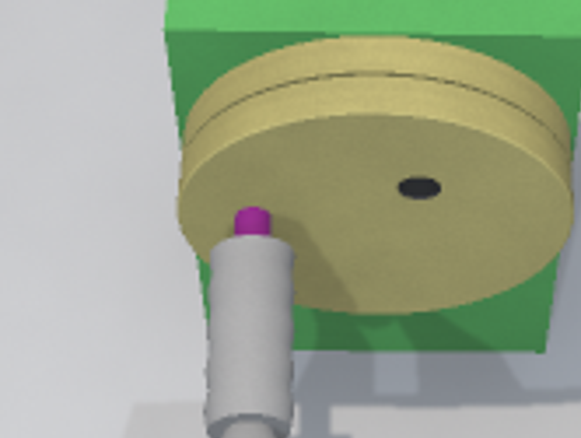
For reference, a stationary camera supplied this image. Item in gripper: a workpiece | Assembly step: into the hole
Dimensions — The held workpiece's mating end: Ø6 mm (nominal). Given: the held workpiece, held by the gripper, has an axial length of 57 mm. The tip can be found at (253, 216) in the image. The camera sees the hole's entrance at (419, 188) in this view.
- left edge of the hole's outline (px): (399, 187)
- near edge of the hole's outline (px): (420, 177)
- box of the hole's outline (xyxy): [399, 177, 439, 198]
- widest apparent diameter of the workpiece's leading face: 37 px
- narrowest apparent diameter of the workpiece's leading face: 19 px
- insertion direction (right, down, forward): [-0.01, -0.78, 0.63]
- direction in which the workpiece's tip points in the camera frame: [-0.06, -0.78, 0.63]
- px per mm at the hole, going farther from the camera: 3.2
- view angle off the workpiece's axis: 60 deg
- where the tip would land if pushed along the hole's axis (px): (253, 214)
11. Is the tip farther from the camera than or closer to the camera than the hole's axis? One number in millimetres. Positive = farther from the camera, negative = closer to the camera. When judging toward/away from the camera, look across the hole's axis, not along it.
10.0
